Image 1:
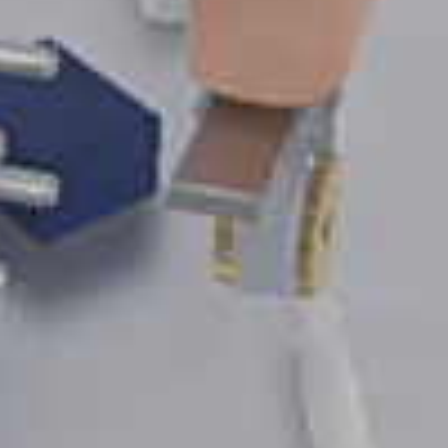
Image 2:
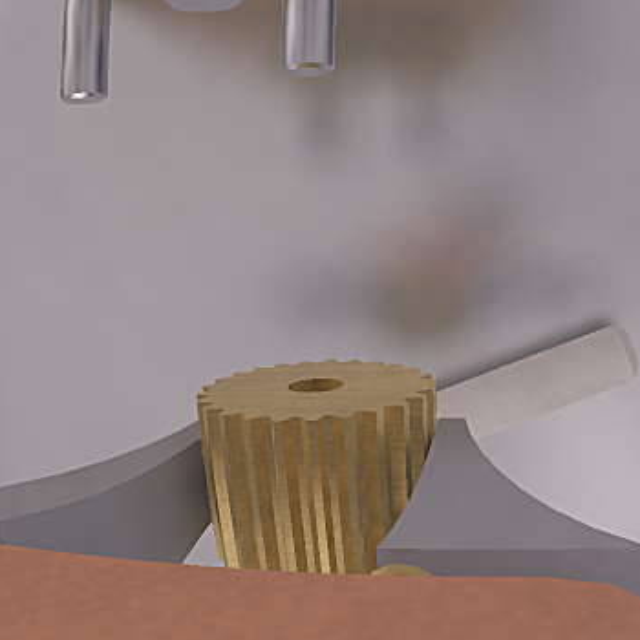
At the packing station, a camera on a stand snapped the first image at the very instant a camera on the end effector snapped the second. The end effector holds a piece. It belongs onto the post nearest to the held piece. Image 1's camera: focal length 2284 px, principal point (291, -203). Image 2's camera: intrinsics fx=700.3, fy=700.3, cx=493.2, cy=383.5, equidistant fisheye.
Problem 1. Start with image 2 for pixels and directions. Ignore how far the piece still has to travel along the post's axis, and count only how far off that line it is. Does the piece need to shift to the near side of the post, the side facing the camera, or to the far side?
far

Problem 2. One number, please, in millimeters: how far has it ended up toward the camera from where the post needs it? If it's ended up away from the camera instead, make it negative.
+2.9 mm

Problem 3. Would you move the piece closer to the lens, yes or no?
No
